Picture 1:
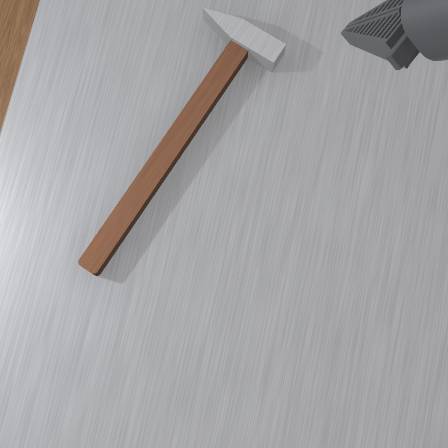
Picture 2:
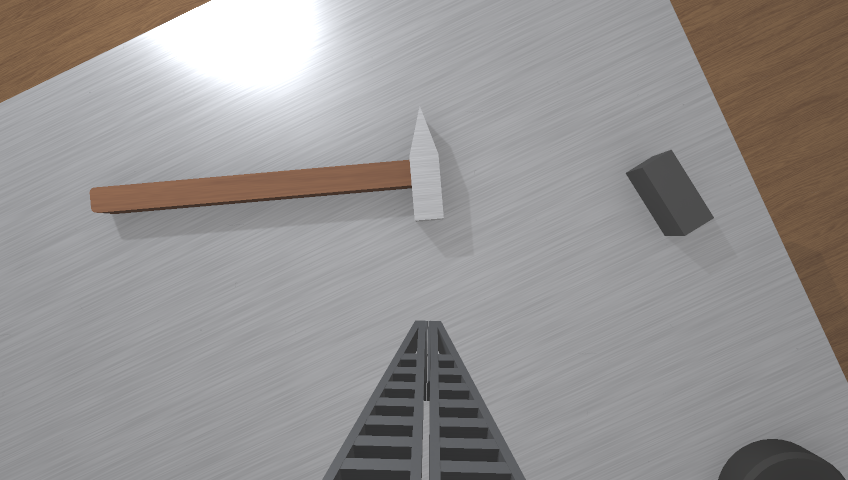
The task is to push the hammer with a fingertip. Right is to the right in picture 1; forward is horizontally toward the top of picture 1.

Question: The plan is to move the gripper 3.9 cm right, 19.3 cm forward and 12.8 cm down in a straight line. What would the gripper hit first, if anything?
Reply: The block
